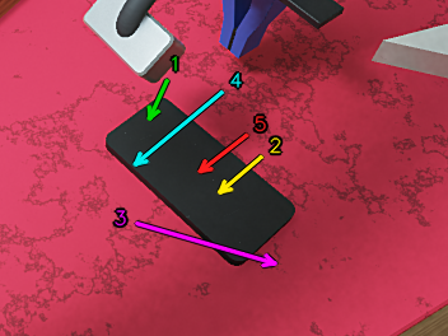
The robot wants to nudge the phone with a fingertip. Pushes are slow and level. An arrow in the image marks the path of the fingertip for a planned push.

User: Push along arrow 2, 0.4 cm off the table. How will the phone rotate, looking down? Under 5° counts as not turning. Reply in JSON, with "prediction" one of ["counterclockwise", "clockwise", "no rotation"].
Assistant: {"prediction": "clockwise"}
